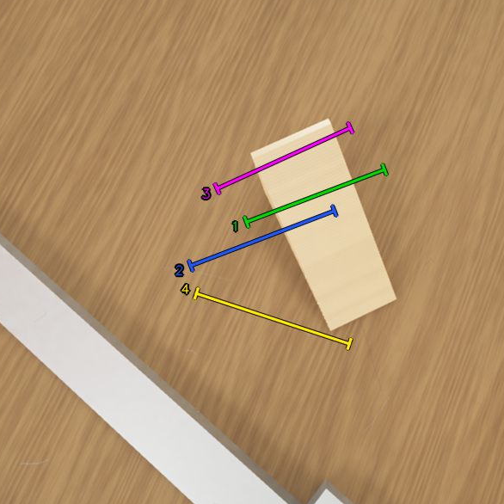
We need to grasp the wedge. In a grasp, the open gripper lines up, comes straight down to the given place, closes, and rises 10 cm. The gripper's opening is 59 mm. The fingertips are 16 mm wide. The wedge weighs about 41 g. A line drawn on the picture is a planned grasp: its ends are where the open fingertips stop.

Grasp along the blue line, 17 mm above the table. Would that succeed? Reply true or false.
false
